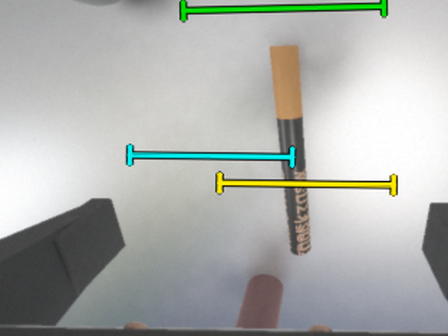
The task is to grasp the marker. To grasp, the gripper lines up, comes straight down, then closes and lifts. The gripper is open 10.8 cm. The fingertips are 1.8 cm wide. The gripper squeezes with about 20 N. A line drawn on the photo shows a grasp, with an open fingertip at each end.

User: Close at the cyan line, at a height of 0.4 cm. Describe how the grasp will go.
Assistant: A finger hits the marker on the way in.
